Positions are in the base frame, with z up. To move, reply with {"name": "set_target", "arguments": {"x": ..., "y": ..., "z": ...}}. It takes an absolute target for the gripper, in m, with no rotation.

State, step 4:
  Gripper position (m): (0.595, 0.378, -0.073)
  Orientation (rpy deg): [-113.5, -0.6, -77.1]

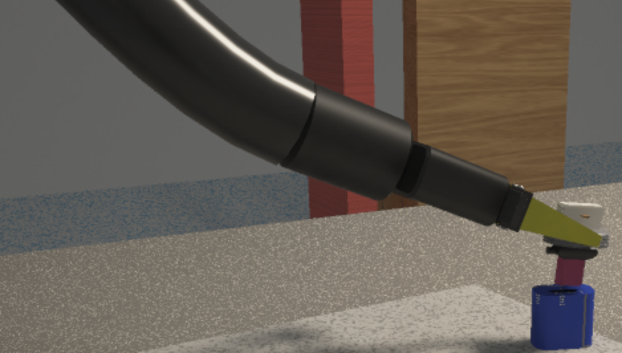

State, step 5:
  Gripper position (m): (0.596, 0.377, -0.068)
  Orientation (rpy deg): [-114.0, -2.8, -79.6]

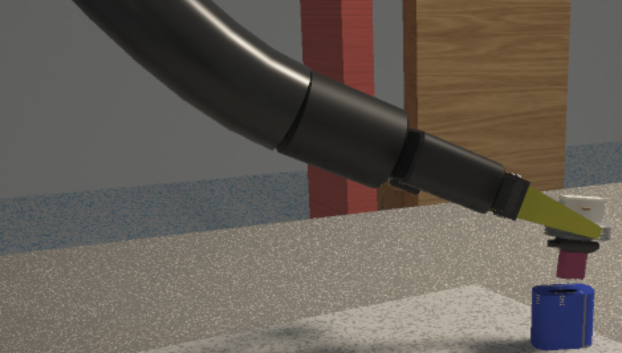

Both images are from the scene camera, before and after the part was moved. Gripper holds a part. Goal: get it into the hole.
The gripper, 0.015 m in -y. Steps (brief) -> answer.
Now at (0.596, 0.377, -0.068)
Move by (0.000, -0.015, 0.000)
x: 0.596 + 0.000 = 0.596
y: 0.377 - 0.015 = 0.362
z: -0.068 + 0.000 = -0.068
=> {"name": "set_target", "arguments": {"x": 0.596, "y": 0.362, "z": -0.068}}

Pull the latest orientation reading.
[-114.0, -2.8, -79.6]
